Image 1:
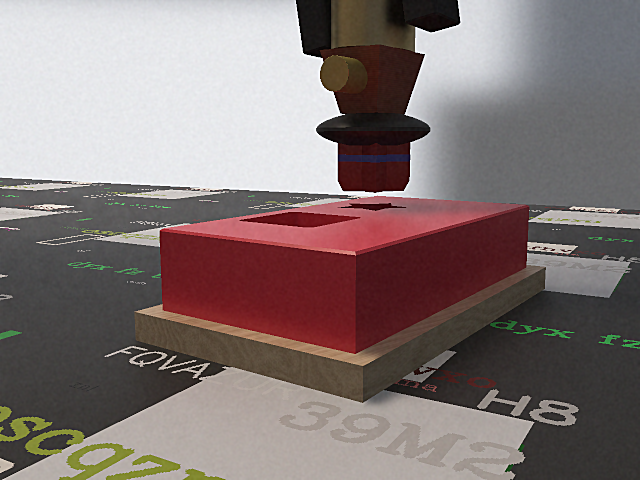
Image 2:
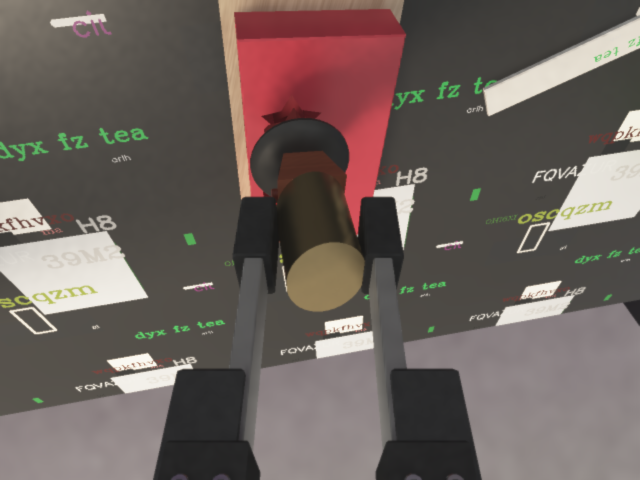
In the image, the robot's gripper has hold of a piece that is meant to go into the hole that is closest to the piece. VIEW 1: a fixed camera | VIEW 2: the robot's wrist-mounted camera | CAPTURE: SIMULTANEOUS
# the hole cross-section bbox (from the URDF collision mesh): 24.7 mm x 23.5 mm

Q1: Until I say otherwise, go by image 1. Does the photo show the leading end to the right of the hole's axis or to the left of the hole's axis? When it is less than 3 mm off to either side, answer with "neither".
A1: neither
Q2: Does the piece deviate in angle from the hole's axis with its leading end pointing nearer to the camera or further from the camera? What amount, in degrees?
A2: Nearer, 0.3°
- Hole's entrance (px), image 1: x=372, y=206
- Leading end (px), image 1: x=372, y=190
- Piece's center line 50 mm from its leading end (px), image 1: x=373, y=37
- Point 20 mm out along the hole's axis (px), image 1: x=372, y=147
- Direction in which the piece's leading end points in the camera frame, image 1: [0.00, 0.99, 0.16]
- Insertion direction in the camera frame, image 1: [0.00, 0.99, 0.16]
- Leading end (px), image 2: x=293, y=130
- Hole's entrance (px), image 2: x=291, y=122
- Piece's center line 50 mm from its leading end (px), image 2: x=313, y=221
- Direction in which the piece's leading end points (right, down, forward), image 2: [-0.17, -0.76, 0.63]
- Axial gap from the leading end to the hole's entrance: 5.5 mm
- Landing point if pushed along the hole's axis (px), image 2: x=291, y=122
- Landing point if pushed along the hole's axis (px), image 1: x=372, y=206
